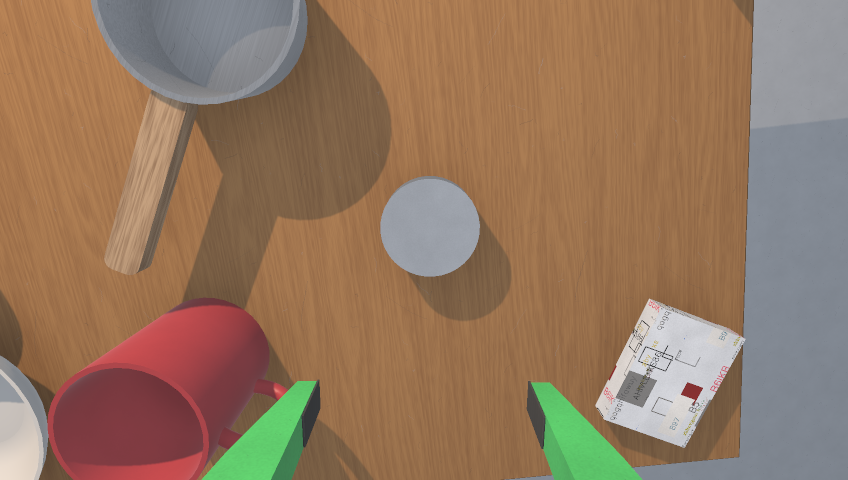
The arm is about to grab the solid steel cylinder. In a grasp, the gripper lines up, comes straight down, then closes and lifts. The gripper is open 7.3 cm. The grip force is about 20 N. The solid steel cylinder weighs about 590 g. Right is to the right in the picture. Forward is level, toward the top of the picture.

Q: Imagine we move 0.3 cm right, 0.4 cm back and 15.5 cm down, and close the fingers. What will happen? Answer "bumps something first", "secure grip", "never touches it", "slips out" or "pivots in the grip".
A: slips out

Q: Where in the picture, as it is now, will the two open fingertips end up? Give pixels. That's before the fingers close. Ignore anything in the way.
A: [374, 277] and [482, 278]
